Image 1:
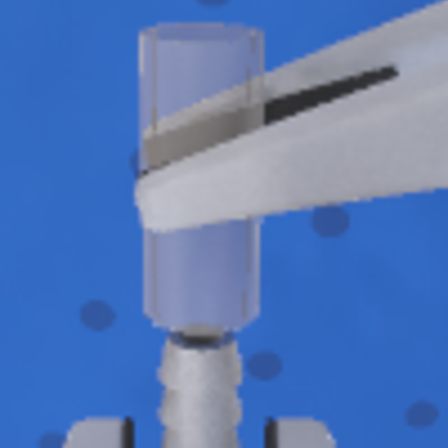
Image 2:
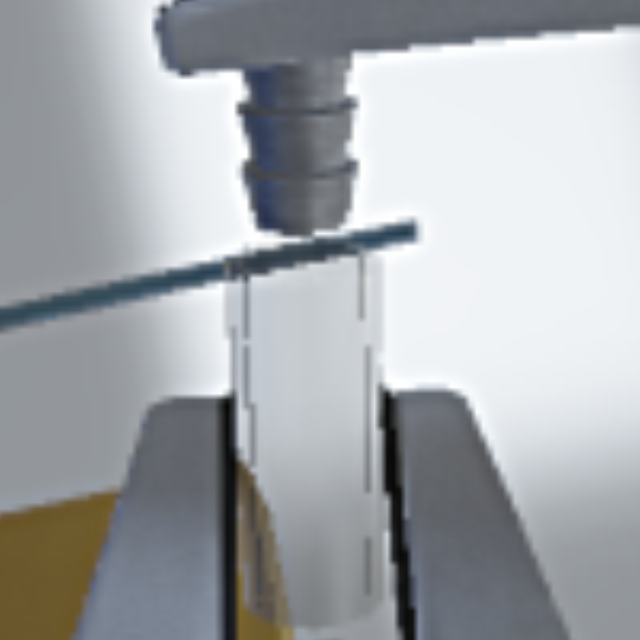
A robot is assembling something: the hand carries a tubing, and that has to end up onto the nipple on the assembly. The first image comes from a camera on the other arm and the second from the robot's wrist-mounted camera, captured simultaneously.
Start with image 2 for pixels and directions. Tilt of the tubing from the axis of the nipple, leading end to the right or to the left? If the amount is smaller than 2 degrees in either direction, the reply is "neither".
neither
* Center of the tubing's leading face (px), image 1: (201, 311)
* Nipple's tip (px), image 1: (200, 336)
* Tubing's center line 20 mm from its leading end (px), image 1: (202, 134)
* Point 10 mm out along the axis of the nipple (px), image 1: (201, 252)
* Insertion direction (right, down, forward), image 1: [0.00, 0.86, 0.51]
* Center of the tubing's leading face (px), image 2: (302, 258)
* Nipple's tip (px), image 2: (301, 222)
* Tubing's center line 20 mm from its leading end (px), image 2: (310, 481)
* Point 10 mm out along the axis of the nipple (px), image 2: (305, 339)
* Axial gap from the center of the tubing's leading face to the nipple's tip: 3.0 mm
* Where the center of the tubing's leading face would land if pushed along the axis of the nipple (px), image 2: (301, 222)
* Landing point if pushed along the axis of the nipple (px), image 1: (200, 336)
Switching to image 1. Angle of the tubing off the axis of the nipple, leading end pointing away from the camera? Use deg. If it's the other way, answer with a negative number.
0.0
